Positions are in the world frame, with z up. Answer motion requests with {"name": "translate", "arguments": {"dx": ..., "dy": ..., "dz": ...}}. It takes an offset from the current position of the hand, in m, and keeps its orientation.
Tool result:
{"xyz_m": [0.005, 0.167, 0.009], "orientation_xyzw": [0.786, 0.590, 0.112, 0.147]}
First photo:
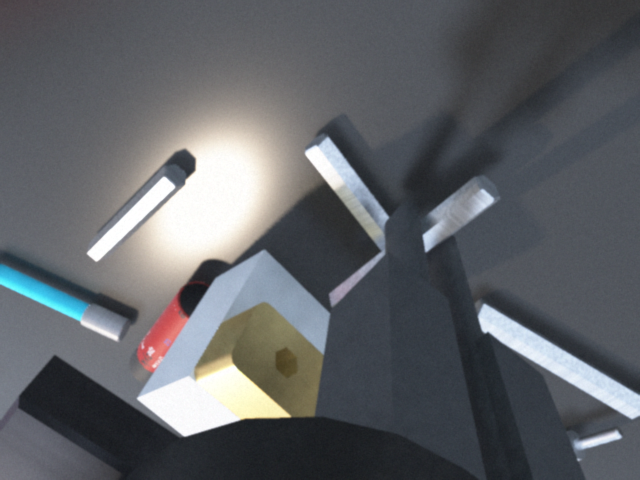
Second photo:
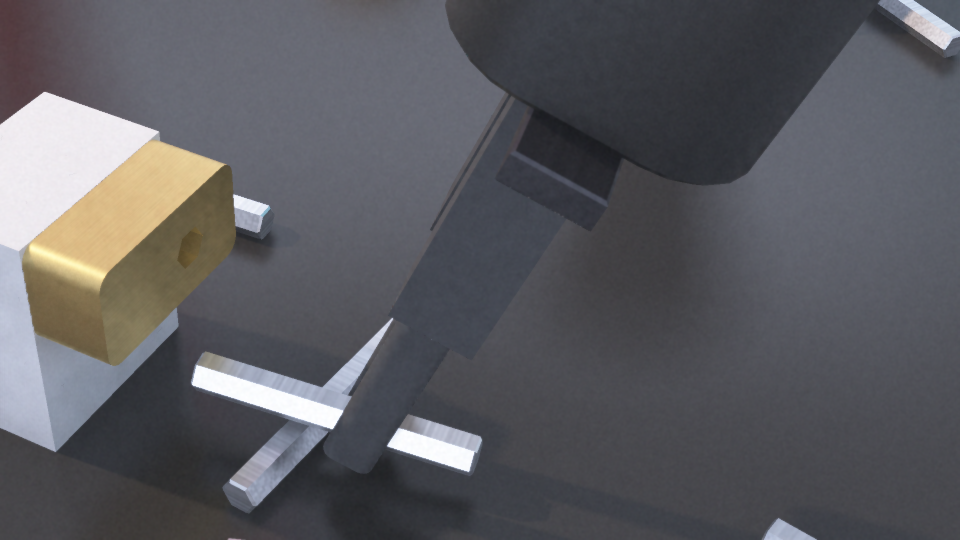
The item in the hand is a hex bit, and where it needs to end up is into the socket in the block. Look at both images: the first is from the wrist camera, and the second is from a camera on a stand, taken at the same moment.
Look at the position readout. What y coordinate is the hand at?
0.167
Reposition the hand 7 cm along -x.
{"name": "translate", "arguments": {"dx": -0.070, "dy": 0.000, "dz": 0.000}}
